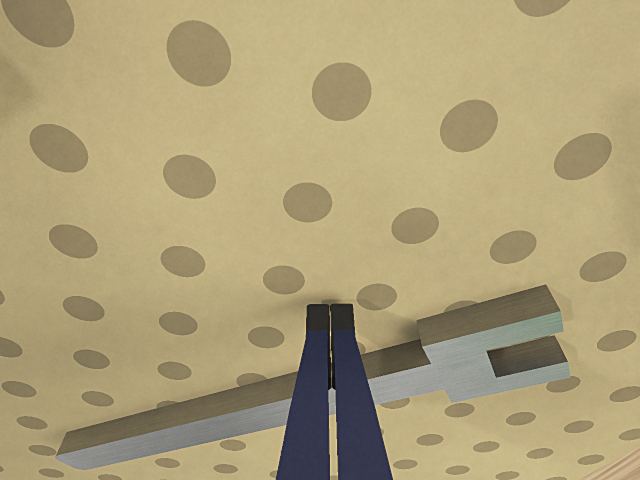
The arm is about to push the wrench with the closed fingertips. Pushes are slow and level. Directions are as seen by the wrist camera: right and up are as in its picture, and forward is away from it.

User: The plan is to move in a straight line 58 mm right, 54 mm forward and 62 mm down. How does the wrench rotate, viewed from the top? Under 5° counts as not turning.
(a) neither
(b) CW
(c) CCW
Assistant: b

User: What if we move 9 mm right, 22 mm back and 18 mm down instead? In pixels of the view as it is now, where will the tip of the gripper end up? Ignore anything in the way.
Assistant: [365, 388]

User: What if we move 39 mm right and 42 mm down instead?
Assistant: [447, 435]
